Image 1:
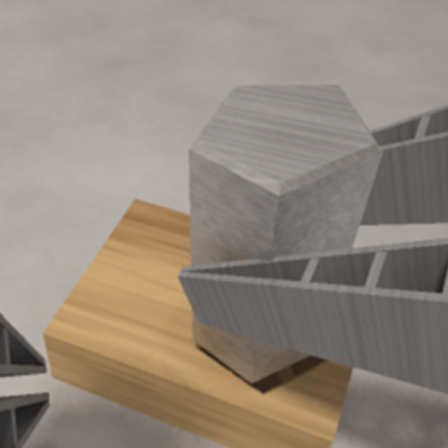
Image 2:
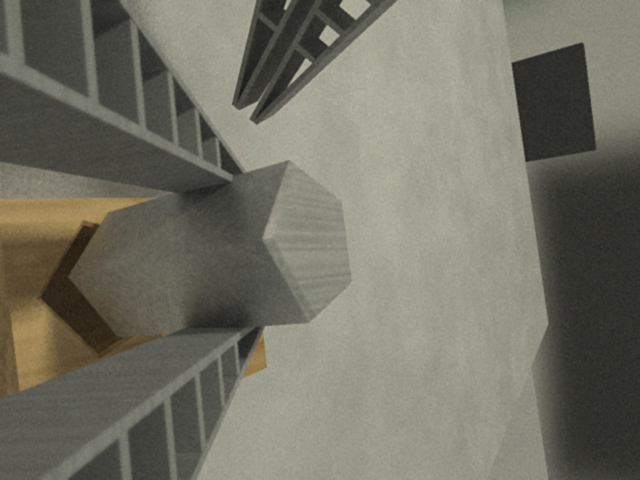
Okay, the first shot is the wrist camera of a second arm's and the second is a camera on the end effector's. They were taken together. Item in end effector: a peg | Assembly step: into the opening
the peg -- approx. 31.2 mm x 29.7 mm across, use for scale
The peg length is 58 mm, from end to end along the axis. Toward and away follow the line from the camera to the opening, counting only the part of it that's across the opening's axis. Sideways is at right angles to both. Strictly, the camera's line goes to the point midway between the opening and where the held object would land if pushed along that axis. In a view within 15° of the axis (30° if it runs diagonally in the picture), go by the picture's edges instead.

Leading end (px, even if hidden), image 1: (255, 331)
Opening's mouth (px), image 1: (262, 336)
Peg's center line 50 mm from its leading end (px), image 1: (278, 167)
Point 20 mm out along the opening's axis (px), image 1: (279, 285)
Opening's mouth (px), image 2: (112, 286)
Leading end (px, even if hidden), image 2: (127, 273)
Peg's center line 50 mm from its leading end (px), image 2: (284, 245)
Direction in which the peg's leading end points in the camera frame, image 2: [-0.86, 0.15, 0.49]
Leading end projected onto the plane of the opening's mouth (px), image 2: (117, 274)
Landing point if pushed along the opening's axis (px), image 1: (252, 342)
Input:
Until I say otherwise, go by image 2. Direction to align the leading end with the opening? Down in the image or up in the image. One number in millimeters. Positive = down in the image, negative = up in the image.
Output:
+3
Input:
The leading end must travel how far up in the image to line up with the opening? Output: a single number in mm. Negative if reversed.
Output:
-3
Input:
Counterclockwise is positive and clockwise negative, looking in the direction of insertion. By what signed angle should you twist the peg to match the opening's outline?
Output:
+5°
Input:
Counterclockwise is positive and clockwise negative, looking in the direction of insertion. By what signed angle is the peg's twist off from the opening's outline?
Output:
-5°
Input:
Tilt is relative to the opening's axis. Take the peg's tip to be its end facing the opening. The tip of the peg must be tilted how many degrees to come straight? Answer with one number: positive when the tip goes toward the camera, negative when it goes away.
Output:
-5°
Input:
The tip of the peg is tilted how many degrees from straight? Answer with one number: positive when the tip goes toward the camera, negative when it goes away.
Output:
+5°
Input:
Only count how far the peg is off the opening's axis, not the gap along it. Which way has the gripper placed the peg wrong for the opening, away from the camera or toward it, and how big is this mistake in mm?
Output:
Away from the camera, 2 mm.
